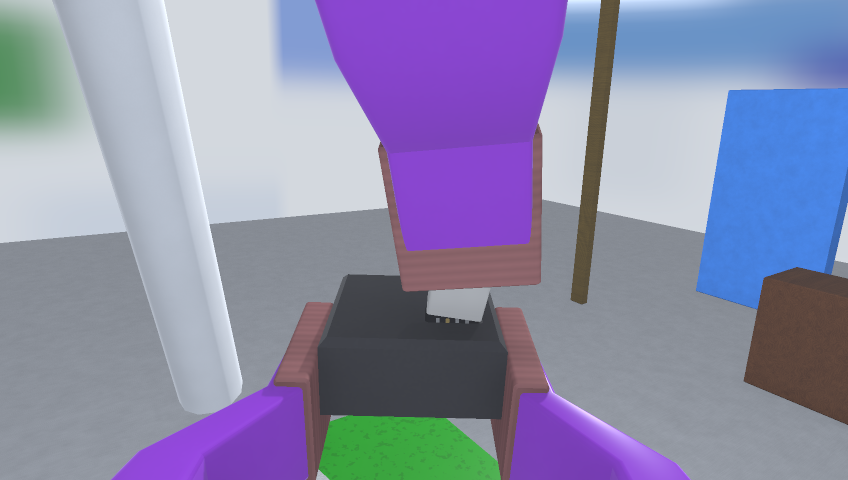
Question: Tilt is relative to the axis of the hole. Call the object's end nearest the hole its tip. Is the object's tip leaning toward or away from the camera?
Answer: It's leaning away from the camera.
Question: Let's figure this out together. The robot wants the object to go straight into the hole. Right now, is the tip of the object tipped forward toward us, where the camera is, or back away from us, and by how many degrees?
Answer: Back away from us, 16.2 degrees.
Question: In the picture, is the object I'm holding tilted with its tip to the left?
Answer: Yes
